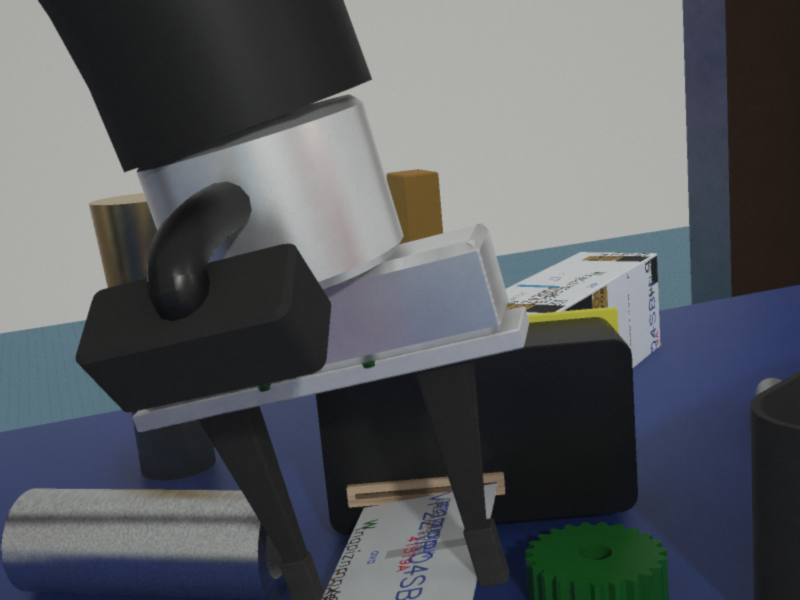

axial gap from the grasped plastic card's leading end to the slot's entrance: 5.6 mm
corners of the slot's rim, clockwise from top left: [354, 494], [496, 482], [497, 487], [355, 499]
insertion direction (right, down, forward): [0.00, -0.21, 0.98]
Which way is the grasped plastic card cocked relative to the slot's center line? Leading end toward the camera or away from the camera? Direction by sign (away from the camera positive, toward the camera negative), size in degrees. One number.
-3.9
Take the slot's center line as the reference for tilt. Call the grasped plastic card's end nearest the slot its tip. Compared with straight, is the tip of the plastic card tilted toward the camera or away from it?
The tip is tilted 3.9° toward the camera.
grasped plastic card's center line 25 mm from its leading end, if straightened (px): [431, 524]
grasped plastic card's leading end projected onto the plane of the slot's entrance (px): [429, 490]
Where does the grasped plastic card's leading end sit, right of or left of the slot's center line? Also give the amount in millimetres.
1.3 mm right
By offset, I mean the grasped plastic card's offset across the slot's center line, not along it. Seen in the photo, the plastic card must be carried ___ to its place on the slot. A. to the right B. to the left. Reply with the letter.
B
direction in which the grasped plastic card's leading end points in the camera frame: [0.19, -0.29, 0.94]
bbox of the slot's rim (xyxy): [354, 482, 497, 499]
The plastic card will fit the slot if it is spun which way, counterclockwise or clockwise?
clockwise
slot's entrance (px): [425, 490]
